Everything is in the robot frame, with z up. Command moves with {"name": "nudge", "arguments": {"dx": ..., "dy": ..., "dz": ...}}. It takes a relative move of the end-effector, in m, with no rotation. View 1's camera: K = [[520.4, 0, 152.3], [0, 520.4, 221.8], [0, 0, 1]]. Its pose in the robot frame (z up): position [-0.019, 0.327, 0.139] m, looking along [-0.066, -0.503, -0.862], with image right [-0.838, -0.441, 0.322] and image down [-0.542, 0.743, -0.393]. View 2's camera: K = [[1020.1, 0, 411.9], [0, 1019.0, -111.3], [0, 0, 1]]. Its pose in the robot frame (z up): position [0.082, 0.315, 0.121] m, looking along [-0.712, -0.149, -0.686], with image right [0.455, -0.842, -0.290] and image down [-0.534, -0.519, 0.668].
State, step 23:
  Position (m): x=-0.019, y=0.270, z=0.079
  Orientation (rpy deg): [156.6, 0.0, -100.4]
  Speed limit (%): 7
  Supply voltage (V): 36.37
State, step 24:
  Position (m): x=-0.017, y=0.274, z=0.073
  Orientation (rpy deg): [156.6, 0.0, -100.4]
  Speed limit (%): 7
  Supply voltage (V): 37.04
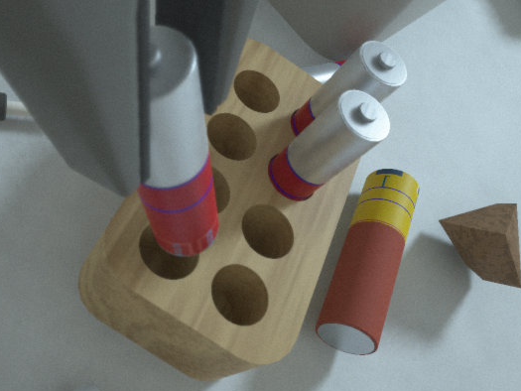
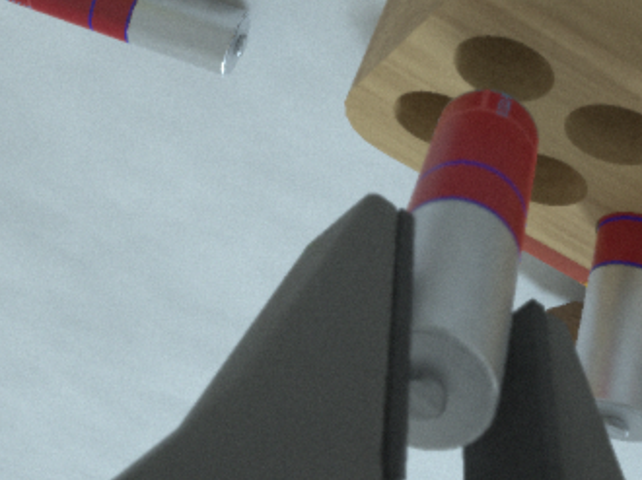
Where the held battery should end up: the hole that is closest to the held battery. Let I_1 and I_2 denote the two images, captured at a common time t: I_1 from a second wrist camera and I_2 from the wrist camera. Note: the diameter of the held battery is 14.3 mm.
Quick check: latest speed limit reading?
7%
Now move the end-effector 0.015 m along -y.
{"name": "nudge", "arguments": {"dx": 0.000, "dy": -0.015, "dz": 0.000}}
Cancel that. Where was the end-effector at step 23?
x=-0.019, y=0.270, z=0.079
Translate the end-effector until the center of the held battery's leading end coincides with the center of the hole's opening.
{"name": "nudge", "arguments": {"dx": -0.001, "dy": 0.000, "dz": -0.012}}
